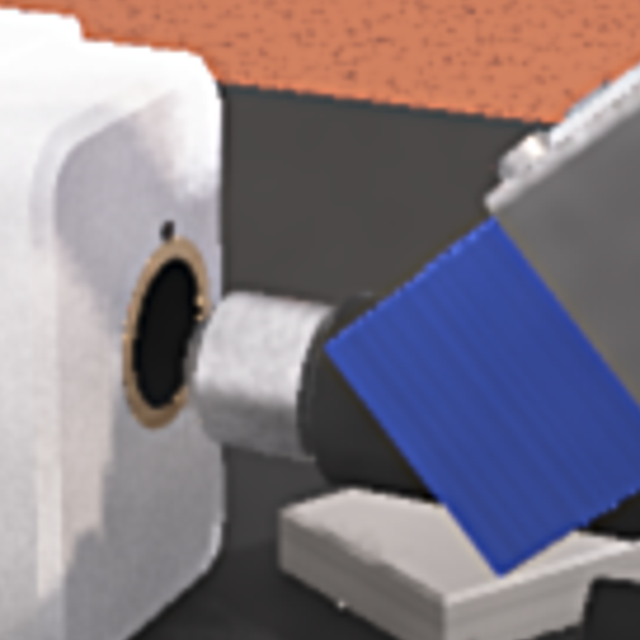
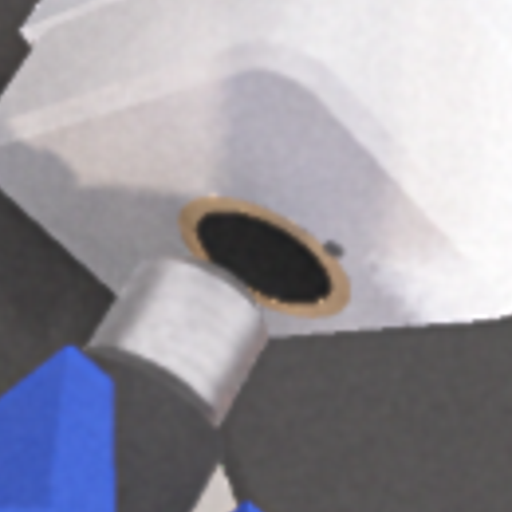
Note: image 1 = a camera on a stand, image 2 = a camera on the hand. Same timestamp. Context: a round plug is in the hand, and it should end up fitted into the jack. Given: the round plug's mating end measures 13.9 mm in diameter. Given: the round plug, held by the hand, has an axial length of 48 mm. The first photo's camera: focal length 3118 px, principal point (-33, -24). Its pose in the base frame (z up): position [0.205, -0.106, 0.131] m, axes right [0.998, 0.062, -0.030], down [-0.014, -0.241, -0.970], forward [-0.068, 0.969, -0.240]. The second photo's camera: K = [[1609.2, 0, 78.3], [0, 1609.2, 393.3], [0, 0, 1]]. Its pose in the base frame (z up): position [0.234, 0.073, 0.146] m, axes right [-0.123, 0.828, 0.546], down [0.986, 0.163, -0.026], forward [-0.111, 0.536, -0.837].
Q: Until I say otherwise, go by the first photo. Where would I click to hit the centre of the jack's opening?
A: (167, 332)
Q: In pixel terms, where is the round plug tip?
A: (208, 363)
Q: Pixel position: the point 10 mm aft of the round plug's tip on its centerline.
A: (309, 381)
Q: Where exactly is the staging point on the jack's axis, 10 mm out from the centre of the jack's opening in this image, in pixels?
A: (265, 349)
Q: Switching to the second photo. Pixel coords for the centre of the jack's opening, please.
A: (263, 258)
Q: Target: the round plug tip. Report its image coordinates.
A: (209, 288)
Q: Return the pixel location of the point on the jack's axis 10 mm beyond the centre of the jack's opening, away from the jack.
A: (214, 343)
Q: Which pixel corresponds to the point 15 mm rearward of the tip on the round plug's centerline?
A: (133, 419)
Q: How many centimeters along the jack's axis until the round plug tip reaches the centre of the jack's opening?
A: 0.6 cm
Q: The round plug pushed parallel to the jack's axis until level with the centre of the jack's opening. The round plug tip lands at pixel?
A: (237, 241)
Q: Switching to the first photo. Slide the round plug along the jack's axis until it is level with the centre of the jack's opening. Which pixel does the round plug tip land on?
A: (153, 354)
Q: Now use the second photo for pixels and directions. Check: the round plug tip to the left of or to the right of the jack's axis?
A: Left
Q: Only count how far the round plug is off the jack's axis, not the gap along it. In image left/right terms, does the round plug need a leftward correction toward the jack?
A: No
